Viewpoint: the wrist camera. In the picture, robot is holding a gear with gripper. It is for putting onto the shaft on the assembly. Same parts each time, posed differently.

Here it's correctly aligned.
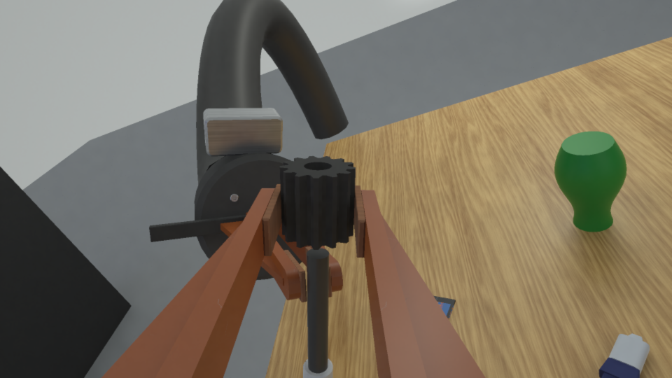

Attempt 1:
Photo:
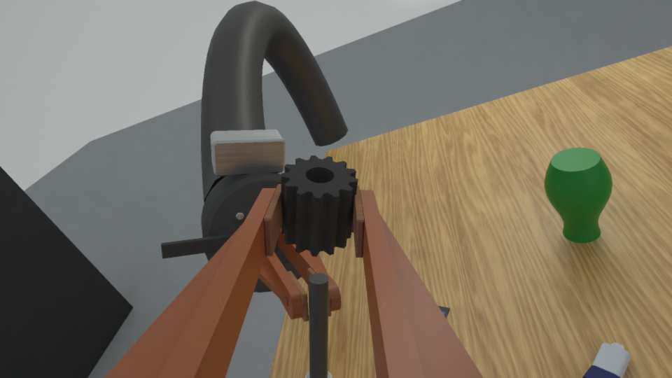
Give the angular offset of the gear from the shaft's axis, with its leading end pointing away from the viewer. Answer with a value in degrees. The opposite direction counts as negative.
+15
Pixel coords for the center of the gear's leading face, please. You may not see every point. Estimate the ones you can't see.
(316, 231)
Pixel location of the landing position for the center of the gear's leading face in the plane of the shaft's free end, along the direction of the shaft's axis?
(316, 291)
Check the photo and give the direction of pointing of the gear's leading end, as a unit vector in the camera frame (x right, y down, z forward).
[-0.07, 0.81, 0.58]
